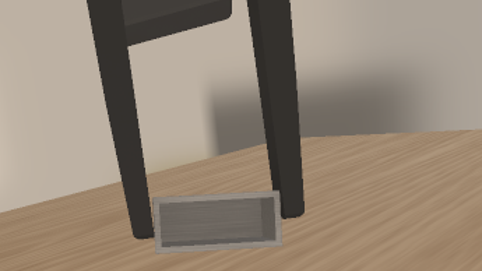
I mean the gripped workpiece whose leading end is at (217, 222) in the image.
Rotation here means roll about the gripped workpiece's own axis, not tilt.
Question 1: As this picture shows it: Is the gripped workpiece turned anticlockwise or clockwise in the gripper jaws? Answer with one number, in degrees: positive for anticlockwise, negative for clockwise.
-4.8
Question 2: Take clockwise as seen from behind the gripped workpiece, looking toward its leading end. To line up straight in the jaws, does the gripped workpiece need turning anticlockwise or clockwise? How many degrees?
4.8 deg clockwise
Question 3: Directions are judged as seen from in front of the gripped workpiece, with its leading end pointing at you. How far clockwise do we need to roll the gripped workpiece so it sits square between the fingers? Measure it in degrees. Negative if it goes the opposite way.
-4.8
